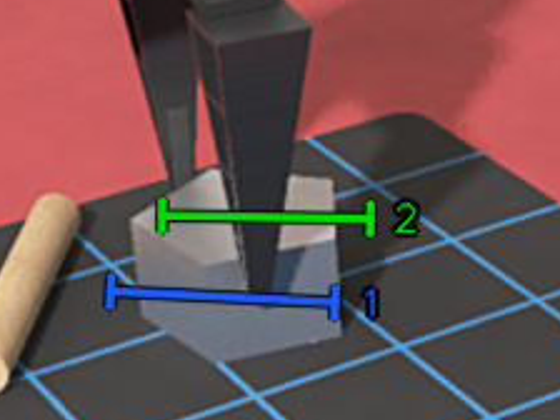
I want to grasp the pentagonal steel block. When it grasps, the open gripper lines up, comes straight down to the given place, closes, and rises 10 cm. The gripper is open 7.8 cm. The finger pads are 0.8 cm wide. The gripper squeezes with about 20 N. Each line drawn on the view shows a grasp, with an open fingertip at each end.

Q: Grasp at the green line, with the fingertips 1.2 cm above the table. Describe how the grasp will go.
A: The fingers miss it, and close on air.
